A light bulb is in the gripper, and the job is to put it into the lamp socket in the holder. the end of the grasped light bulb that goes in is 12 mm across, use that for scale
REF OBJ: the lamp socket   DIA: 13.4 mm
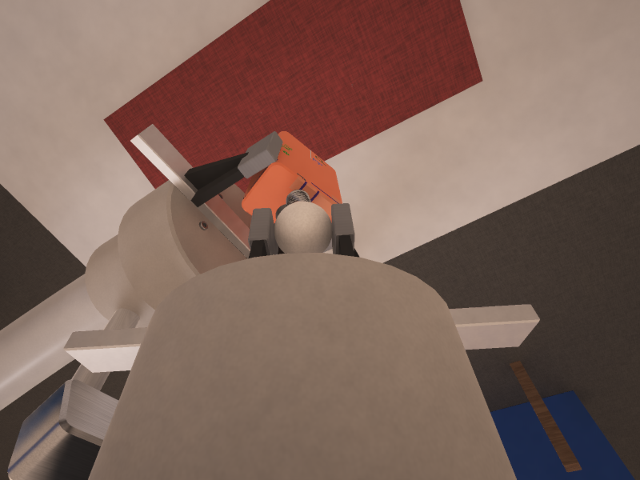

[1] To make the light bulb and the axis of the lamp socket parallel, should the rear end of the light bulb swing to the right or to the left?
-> left
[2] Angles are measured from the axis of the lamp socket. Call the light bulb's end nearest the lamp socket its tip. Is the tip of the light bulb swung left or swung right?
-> It's swung left.
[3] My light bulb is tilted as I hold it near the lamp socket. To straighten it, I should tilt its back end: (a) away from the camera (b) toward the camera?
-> b
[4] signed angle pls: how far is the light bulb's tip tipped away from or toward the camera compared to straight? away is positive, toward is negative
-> -2°
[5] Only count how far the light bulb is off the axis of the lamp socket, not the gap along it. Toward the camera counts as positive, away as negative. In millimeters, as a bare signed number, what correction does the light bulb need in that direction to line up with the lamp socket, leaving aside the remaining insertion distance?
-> -9.5
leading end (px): (298, 200)
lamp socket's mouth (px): (288, 215)
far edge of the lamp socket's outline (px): (288, 227)
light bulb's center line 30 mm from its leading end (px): (304, 235)
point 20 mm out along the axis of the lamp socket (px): (286, 237)
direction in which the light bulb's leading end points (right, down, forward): [-0.14, -0.58, 0.80]
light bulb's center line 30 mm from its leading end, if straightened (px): (296, 232)
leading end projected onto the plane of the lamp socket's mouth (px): (298, 199)
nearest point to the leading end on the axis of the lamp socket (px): (288, 216)
